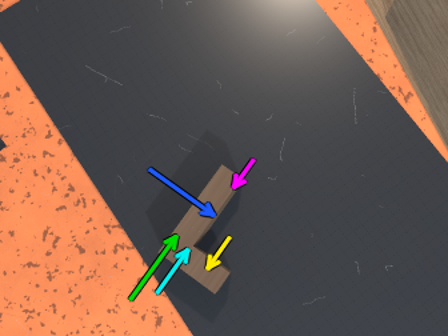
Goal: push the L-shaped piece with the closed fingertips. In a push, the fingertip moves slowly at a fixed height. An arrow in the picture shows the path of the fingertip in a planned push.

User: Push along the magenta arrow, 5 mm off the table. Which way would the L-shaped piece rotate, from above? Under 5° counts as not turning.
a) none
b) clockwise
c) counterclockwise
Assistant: a
